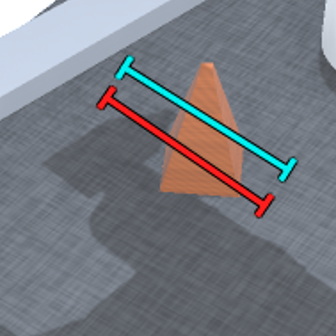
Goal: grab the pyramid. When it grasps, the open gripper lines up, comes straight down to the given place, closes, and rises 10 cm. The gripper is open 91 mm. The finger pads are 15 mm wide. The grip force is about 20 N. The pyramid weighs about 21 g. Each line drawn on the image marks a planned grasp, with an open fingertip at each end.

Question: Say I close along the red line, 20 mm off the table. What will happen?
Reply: It slips out as the fingers close.
